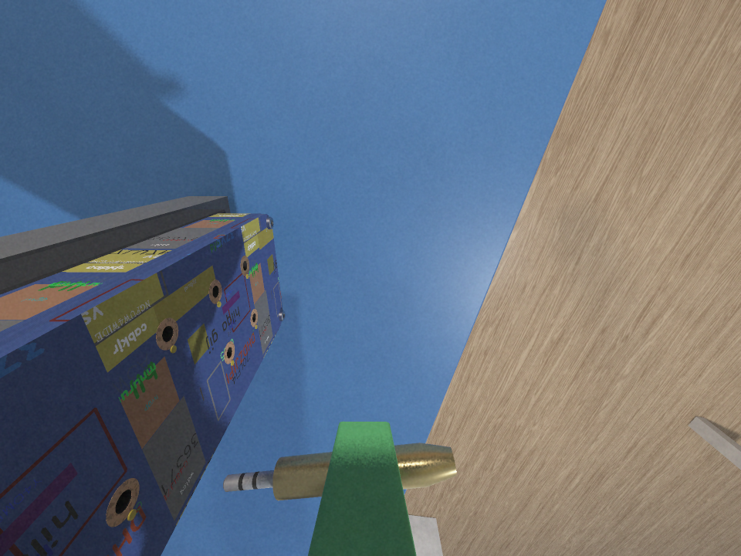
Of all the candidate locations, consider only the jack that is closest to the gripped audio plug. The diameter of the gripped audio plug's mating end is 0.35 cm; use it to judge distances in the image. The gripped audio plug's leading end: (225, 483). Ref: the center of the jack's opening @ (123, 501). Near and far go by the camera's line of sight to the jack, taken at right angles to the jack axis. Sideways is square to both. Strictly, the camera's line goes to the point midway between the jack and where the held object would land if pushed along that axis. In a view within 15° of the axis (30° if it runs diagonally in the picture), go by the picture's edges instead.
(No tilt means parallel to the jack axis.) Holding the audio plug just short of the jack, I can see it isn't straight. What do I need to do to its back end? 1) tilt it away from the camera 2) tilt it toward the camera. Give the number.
1
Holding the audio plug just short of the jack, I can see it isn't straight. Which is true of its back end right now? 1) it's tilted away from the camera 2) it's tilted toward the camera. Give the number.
2
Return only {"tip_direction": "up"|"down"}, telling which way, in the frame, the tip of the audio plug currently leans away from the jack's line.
{"tip_direction": "down"}
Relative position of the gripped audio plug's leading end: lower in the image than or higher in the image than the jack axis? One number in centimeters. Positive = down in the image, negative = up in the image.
-0.4
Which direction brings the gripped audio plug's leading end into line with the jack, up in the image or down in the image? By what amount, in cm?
Down, 0.4 cm
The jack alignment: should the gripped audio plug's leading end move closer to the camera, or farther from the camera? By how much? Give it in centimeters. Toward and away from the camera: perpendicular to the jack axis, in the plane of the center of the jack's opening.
Closer, 0.8 cm
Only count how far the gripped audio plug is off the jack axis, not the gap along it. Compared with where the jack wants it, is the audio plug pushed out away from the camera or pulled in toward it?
Pushed out
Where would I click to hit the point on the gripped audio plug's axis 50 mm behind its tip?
(429, 463)
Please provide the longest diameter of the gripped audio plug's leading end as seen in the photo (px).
12 px
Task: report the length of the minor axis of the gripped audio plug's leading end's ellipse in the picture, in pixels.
5 px
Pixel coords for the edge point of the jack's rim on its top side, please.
(128, 489)
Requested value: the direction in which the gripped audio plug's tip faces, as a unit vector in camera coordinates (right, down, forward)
[-0.99, 0.15, 0.08]
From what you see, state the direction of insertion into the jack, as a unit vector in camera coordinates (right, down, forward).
[-1.00, -0.01, 0.00]
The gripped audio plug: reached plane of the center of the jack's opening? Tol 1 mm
No
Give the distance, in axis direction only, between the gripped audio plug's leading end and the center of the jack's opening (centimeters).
1.8 cm
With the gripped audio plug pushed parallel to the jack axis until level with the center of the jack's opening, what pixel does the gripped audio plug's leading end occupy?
(152, 482)
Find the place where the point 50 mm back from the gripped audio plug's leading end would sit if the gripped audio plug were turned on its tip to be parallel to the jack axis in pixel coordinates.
(428, 484)
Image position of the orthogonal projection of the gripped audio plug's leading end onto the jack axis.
(206, 502)
